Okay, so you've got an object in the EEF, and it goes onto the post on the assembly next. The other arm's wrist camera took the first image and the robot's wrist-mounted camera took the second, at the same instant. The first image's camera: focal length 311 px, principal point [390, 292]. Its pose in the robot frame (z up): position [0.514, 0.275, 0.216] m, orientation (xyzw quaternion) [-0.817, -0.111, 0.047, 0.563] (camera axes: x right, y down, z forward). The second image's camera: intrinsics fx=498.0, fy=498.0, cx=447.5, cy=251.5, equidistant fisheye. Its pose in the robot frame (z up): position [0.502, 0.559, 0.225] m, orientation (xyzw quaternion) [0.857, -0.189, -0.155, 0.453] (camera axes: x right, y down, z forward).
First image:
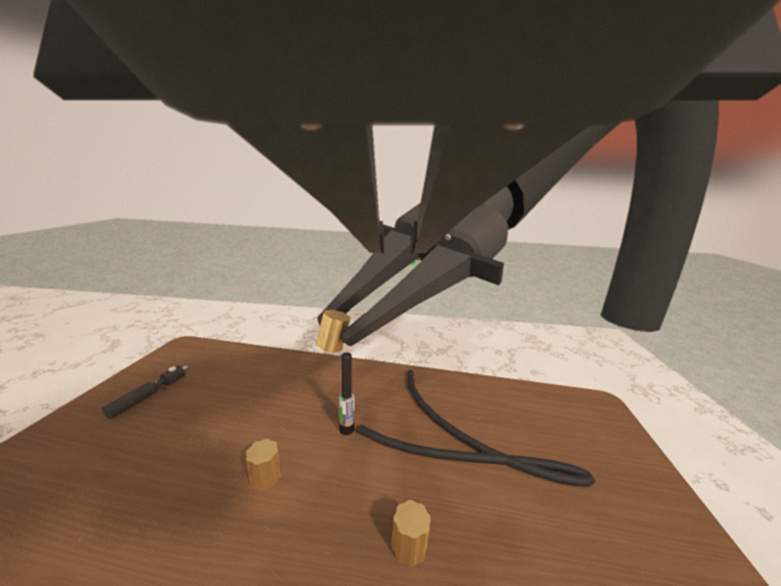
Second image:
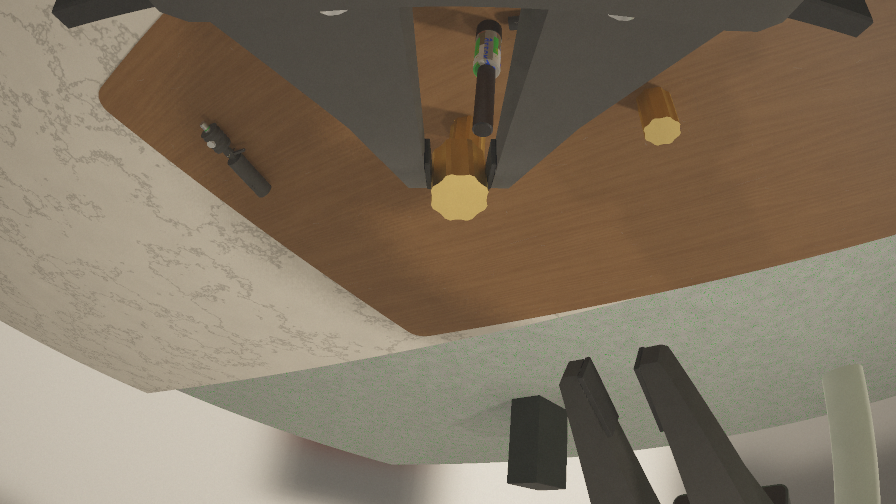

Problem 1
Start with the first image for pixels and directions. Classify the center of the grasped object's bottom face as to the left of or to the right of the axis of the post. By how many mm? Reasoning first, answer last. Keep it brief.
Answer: Leading end at [329, 346], post at [346, 354]
Gap along the axis ≈ 6.9 mm
Pushed straight on, it lands at [329, 354]
Its miss has a component of 17.0 px to the left
Scale that way ≈ 1.45 px/mm
Offset = 17.0 / 1.45 = 11.7 mm
Answer: 11.7 mm left
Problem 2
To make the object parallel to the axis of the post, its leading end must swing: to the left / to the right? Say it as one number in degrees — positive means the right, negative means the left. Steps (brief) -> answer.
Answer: Leading end at [329, 346]
20 mm back along its center line: [336, 319]
If it were straight, that would be at [328, 319]
The difference has a component of 7.6 px to the right
At about 1.52 px/mm, that's 7.6 / 1.52 = 5.0 mm
Its tail end leans asin(5.0 / 20) = 14° that way, so its leading end points to the left
Answer: 14
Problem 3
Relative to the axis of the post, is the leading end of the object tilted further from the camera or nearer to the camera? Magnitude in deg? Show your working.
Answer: Leading end at [329, 346]
20 mm back along its center line: [336, 319]
If it were straight, that would be at [328, 319]
The difference has a component of 1.2 px further from the camera
At about 0.66 px/mm, that's 1.2 / 0.66 = 1.8 mm
Its tail end leans asin(1.8 / 20) = 5° that way, so its leading end points nearer to the camera
Answer: 5° nearer
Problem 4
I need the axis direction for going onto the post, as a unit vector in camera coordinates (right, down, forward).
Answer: [-0.05, 0.93, 0.36]
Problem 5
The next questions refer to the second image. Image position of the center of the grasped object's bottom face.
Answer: [458, 159]
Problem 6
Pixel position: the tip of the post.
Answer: [482, 130]
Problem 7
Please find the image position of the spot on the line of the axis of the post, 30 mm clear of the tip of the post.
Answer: [477, 195]
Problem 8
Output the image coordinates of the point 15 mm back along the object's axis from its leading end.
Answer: [459, 183]
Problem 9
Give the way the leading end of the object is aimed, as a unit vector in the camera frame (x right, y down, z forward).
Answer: [0.00, -0.68, 0.74]
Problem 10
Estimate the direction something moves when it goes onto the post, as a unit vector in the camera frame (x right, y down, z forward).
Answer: [0.09, -0.84, 0.54]
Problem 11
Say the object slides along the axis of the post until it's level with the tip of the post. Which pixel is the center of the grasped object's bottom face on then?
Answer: [459, 146]
